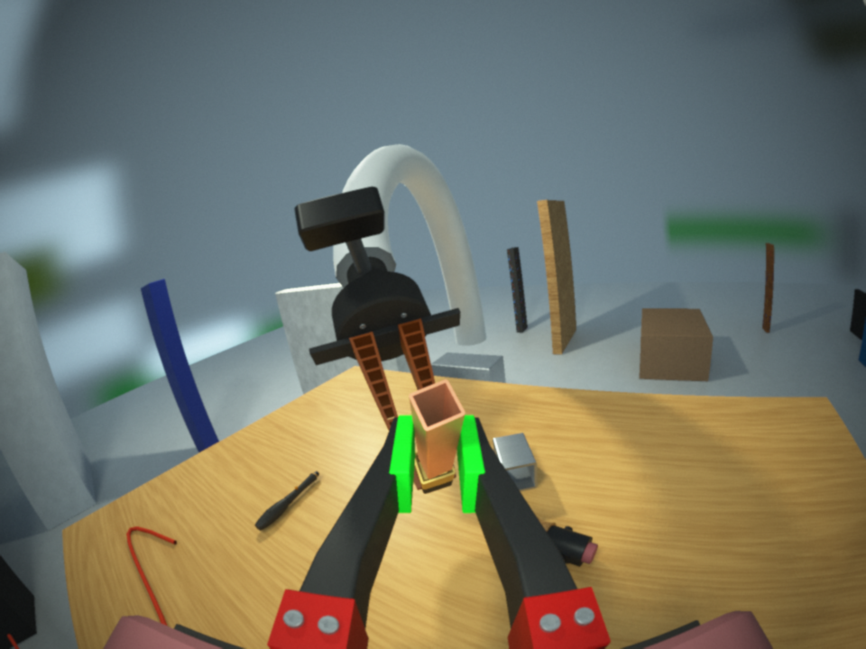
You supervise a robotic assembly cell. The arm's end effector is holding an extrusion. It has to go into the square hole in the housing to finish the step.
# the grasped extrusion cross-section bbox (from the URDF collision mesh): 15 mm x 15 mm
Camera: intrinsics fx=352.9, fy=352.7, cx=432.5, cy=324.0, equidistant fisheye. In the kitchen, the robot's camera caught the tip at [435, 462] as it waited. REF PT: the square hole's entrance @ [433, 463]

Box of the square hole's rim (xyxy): [416, 446, 450, 479]
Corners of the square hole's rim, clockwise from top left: [416, 454], [441, 446], [450, 470], [424, 479]
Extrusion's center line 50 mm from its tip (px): [435, 435]
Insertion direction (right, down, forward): [0.00, 0.59, 0.81]
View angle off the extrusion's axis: 14°
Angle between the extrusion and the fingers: 54°
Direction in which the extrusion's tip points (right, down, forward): [0.00, 0.59, 0.81]

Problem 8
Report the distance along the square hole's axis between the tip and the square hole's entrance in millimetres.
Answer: Hard to tell when looking along the axis: roughly 0 to 20 mm. A side view would settle it.
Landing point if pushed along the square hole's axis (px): [435, 466]
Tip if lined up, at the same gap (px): [433, 458]

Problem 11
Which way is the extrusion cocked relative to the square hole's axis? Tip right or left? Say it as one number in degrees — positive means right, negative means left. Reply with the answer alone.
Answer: 0

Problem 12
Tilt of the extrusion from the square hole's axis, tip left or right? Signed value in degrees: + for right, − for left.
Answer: 0

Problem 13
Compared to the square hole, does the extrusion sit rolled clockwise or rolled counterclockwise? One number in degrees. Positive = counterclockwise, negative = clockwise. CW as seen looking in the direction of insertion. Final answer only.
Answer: 6

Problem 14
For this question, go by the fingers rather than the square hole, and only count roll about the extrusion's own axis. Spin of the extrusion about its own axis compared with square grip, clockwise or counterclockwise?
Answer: Counterclockwise

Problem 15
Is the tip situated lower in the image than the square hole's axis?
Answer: Yes
